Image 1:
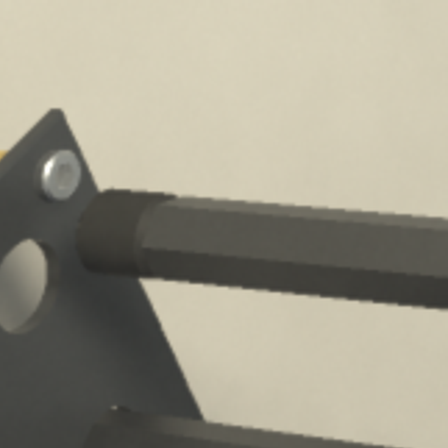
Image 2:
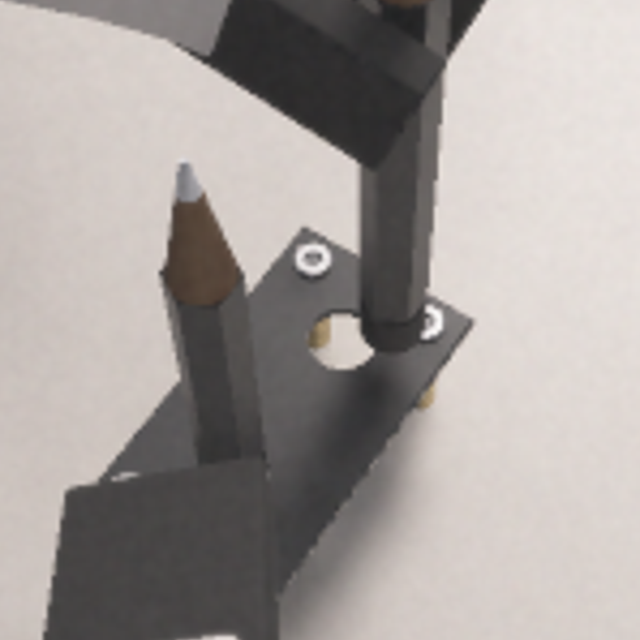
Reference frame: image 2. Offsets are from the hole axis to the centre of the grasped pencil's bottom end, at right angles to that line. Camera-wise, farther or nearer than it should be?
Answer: Nearer
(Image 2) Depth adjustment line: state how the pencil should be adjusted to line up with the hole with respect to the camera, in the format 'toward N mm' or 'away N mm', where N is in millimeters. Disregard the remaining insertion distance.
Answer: away 1.6 mm
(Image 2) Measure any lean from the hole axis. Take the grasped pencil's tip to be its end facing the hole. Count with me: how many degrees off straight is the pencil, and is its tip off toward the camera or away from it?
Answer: 2.1 degrees, away from the camera.
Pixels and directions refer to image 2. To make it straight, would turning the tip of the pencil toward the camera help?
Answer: Yes
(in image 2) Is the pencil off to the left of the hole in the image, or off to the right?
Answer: It's off to the right.
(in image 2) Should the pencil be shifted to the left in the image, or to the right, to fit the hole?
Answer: It should be shifted to the left.
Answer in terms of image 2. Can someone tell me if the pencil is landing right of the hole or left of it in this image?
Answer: It's landing right of it.
